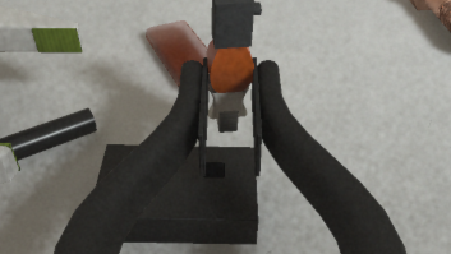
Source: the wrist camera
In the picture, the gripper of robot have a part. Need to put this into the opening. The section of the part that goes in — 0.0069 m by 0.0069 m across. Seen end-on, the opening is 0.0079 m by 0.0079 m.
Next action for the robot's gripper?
Tilt the part's upper end 4° to the far side, pivoting on its tip. Twist it 8° clockwise, as seen from its upper end. Move the part 0.44 cm left and 1.11 cm to the near side. Then guide it straight in.
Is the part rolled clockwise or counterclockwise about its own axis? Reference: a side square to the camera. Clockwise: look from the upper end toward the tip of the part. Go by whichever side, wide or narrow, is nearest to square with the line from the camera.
counterclockwise
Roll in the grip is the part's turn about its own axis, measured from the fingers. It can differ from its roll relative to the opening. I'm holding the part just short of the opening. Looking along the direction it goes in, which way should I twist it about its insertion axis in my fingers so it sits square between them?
Clockwise
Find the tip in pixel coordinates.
x=226, y=125
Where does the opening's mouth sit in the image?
x=213, y=170
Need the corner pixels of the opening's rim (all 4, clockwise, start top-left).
x=203, y=161, x=224, y=162, x=224, y=178, x=202, y=177
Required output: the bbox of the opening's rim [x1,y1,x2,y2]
[202, 161, 224, 178]
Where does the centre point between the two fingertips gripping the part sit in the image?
x=230, y=76
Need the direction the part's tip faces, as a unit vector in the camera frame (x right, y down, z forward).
[-0.04, 0.77, 0.63]
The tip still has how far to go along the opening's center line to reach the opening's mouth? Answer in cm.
1.18 cm
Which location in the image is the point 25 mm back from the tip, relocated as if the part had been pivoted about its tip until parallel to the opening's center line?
x=228, y=70
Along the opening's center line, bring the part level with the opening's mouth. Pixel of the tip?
x=226, y=148
